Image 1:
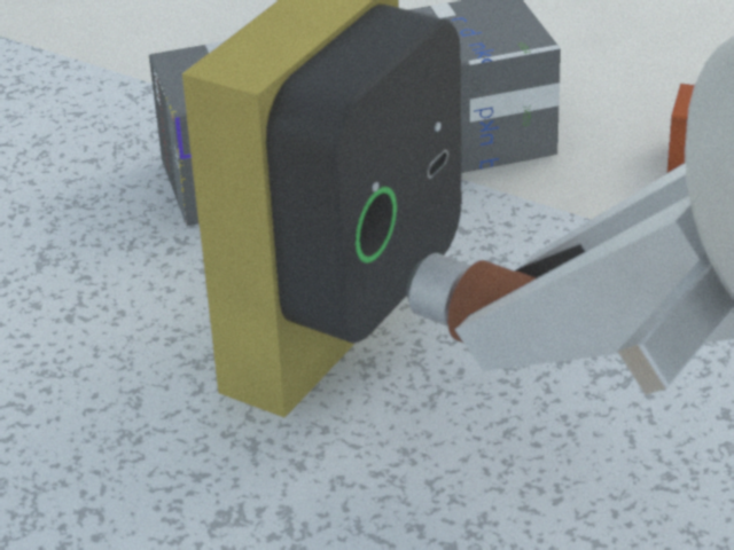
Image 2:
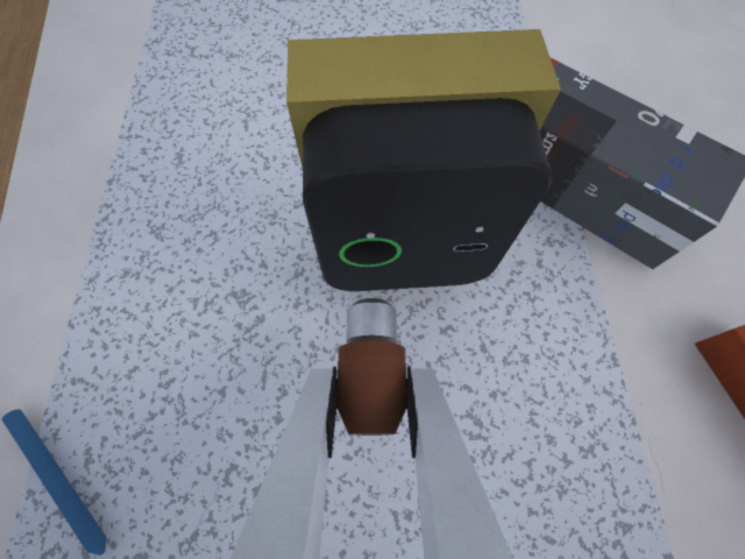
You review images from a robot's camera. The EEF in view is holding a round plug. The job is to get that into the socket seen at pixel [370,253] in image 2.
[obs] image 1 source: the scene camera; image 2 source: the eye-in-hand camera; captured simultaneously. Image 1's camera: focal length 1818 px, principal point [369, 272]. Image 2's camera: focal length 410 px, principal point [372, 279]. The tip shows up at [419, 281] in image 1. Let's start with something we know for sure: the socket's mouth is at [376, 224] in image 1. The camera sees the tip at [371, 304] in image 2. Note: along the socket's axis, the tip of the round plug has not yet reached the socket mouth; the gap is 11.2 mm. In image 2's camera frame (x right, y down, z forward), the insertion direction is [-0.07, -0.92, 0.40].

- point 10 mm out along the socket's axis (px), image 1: [414, 236]
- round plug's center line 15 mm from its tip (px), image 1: [474, 301]
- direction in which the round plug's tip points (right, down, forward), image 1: [-0.82, -0.31, 0.47]
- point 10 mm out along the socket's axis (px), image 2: [372, 285]
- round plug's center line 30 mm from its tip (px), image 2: [371, 407]
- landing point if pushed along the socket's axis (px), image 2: [369, 270]
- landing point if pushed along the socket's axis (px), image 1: [377, 267]
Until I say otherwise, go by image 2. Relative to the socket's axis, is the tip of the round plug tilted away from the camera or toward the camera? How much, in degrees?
0.0 deg
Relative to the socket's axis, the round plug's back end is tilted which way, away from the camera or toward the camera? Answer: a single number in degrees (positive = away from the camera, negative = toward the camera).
0.0
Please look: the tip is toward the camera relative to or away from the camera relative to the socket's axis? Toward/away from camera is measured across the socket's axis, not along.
away
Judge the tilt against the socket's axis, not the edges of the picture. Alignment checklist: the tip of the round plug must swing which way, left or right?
left
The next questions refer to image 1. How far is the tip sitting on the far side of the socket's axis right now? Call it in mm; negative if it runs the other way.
7.5
